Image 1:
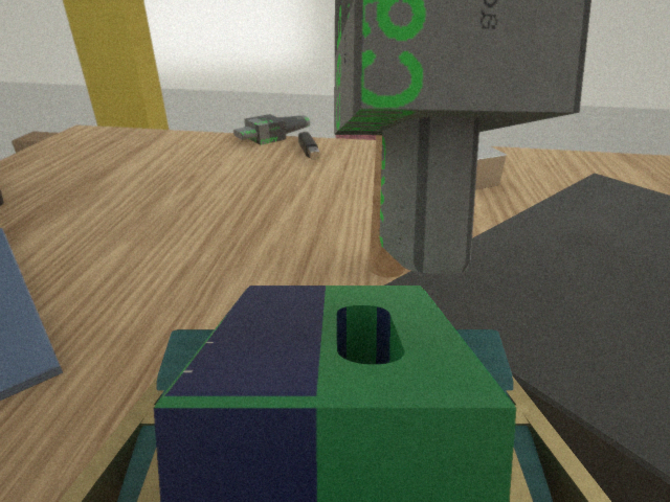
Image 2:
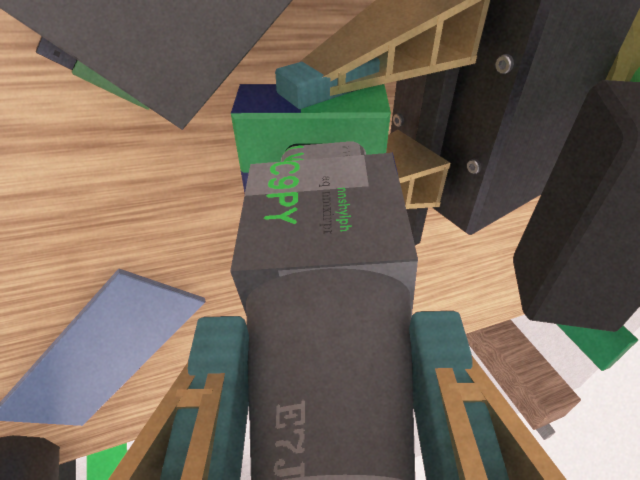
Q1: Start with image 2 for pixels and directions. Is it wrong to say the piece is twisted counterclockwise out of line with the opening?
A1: No
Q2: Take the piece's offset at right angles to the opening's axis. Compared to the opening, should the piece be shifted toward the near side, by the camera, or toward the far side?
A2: Toward the far side, 5.9 mm.
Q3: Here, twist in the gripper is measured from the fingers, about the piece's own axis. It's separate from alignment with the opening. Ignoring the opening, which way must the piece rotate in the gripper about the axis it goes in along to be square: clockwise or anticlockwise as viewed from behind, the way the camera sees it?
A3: clockwise
